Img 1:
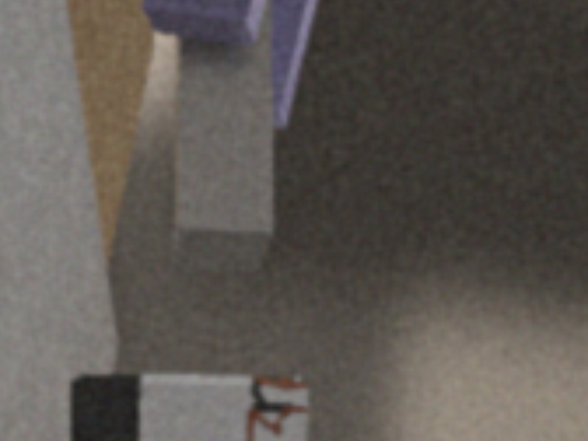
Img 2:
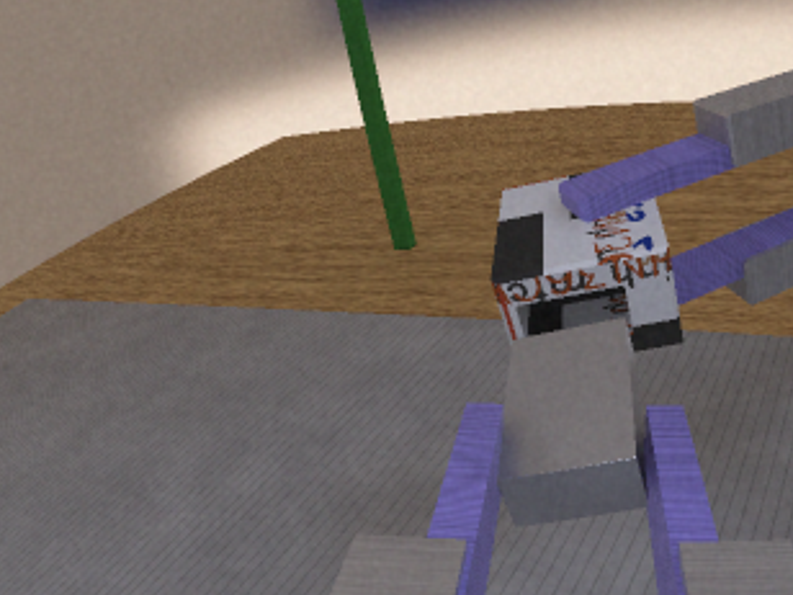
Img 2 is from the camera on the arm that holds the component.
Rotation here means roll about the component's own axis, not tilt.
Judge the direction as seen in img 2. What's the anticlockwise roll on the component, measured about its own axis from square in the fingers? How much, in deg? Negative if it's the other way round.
14

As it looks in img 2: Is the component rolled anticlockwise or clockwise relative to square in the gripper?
Anticlockwise

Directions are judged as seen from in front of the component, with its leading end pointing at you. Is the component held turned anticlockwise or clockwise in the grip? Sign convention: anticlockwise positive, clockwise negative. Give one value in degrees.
-14

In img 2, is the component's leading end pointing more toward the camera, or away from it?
Away
